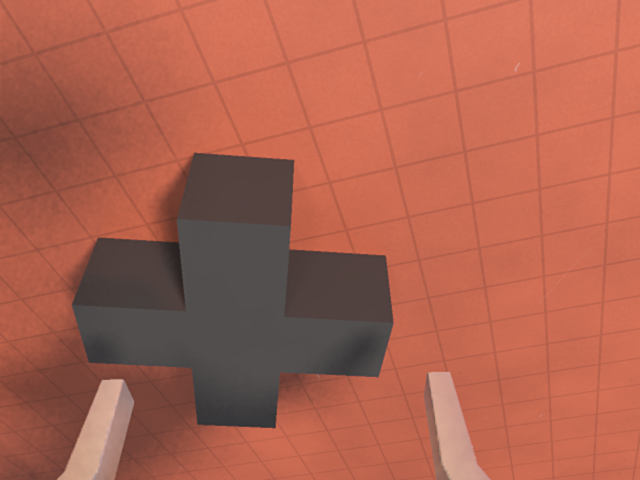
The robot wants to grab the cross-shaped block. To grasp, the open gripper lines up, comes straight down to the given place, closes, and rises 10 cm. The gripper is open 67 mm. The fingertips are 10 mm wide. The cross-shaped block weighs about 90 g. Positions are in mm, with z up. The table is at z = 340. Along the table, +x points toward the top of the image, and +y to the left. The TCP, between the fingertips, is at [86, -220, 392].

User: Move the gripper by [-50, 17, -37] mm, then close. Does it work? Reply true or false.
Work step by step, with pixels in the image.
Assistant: Open fingertips: [136, 379] and [339, 374]
Their height above the table: 16 mm
Way in: clear.
The fingers overlap it by 10 mm from their tips.
Width at the pads: 26 mm
Once gripped, the pads press on it about 5° from head-on.
Weight: about 90 g
Center of mass: [240, 308], 32 mm horizontally from the middle of where it's gripped
The pads can hold that.
Answer: true

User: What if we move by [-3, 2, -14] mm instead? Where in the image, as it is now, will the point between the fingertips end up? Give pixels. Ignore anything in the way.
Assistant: [273, 346]

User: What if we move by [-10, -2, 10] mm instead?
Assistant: [286, 453]

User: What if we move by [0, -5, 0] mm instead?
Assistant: [298, 388]

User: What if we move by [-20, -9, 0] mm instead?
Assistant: [318, 431]

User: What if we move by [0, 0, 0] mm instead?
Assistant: [276, 389]

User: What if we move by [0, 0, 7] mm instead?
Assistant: [274, 417]

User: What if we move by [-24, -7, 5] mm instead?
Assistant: [310, 459]

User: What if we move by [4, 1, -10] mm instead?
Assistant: [274, 342]
